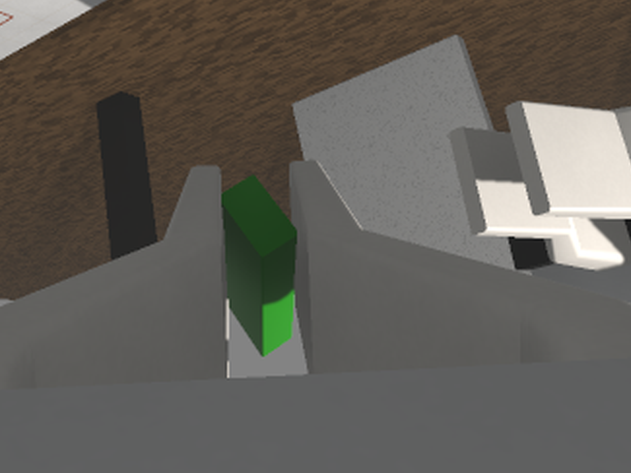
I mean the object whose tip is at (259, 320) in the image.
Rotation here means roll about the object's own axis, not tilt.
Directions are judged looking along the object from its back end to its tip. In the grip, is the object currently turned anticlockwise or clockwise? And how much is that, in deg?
31° anticlockwise
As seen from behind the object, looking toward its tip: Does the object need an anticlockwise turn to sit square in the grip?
No
